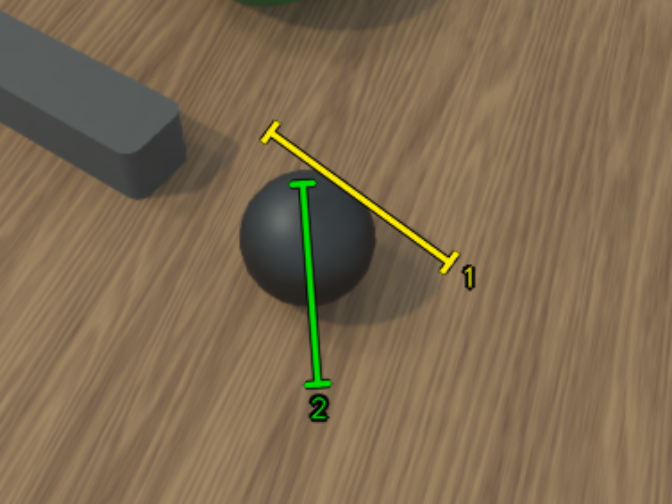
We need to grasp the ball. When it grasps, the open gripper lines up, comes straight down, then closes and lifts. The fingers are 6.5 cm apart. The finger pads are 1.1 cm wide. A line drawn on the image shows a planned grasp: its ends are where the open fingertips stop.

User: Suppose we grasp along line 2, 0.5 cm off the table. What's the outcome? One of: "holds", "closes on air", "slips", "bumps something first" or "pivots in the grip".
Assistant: holds
